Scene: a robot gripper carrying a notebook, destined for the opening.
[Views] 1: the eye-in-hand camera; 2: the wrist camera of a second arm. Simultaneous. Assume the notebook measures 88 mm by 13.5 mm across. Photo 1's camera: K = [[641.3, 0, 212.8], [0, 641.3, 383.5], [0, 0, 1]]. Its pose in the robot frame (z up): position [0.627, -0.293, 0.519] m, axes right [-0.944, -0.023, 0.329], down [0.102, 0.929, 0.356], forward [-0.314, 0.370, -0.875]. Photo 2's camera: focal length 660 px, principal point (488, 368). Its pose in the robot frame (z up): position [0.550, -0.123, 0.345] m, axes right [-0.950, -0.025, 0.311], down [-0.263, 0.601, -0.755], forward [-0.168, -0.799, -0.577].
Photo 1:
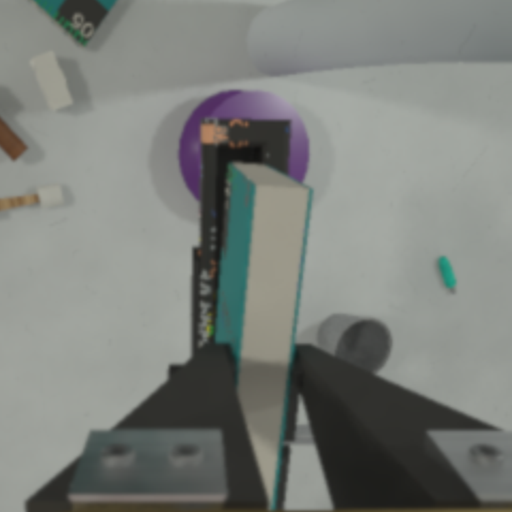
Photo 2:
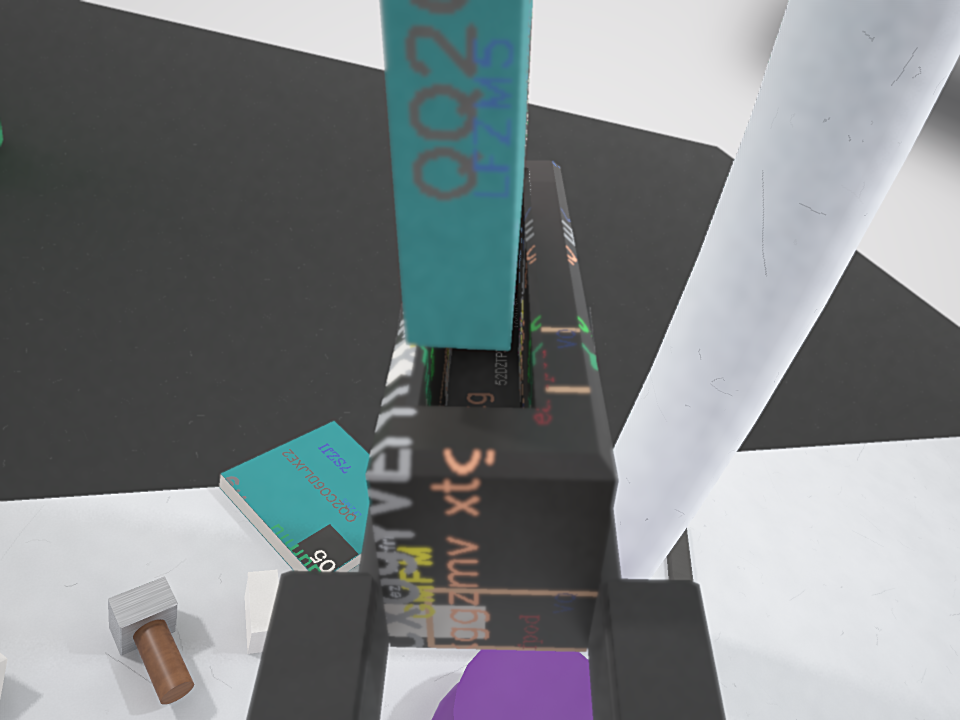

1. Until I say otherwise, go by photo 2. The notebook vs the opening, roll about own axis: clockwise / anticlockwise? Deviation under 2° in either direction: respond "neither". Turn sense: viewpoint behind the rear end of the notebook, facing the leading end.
Clockwise
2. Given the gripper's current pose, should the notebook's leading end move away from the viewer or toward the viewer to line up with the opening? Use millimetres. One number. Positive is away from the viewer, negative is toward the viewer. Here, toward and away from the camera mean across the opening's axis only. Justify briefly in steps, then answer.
Photo 2: leading end at (483, 210), opening at (484, 252)
Photo 1: leading end at (237, 286), opening at (236, 270)
Let g be the gap along the axis, d the offset away from photo 2's camera, and s the offset to the right in photo 2
s ≈ -0.2 mm
In photo 2 it looks 7.5 mm out along the axis: 0.89 g + 0.45 d = 7.5
In photo 1 it looks 5.7 mm out along the axis: 0.21 g - 0.93 d + 0.3 s = 5.7
Solving: g = 10.4 mm, d = -3.9 mm
Answer: 3.9
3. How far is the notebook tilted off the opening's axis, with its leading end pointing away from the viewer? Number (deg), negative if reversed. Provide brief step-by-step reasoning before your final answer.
If it were straight, the notebook would be seen about 66° from end-on
It's seen about 66° from end-on
Its rear end leans 66 - 66 = 0°
Answer: 0
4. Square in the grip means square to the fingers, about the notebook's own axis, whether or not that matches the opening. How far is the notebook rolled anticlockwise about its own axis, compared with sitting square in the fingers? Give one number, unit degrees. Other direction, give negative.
-3
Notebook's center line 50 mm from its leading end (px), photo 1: (248, 324)
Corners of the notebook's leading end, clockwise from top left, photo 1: (228, 162), (266, 165), (244, 394), (211, 392)
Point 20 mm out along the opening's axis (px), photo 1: (239, 282)
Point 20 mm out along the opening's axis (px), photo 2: (485, 151)
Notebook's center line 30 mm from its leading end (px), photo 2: (485, 29)
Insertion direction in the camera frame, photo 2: [-0.01, 0.80, 0.60]
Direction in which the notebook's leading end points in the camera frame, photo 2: [-0.01, 0.80, 0.60]
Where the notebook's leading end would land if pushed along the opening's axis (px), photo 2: (483, 261)
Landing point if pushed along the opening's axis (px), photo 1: (235, 280)
